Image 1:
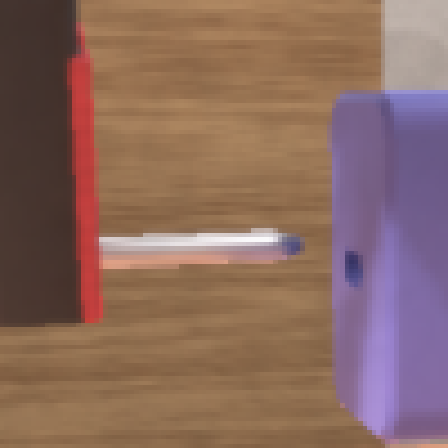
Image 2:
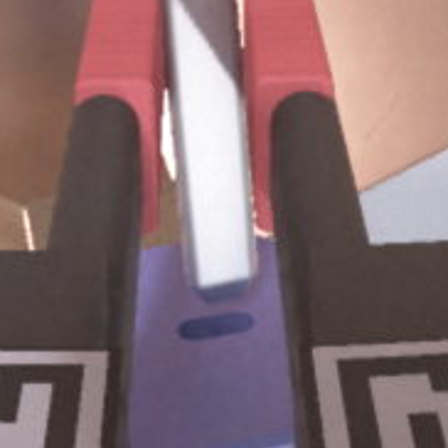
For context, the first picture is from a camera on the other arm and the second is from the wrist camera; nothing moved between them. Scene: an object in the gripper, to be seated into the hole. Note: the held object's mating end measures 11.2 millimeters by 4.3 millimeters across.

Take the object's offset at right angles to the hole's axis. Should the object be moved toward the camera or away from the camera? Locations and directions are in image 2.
away from the camera

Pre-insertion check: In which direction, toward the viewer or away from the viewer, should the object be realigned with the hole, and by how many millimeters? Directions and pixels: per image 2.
Away from the viewer, 4.1 mm

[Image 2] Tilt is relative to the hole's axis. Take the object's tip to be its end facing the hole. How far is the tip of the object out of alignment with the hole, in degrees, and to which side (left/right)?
2 degrees, right

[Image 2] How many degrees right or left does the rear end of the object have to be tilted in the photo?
2° right.

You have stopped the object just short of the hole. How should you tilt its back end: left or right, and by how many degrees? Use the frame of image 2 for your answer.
Right, 2°

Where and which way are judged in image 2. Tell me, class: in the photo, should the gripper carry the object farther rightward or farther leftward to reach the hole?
It should carry it farther leftward.

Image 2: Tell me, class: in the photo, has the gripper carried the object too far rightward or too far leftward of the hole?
It has carried it too far rightward.

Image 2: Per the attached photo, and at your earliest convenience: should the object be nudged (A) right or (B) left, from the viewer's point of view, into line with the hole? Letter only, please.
B

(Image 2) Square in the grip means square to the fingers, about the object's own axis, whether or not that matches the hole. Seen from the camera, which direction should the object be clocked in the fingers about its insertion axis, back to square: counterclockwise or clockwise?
clockwise

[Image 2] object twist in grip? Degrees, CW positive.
-13°

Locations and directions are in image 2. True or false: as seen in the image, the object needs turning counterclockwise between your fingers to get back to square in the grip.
False
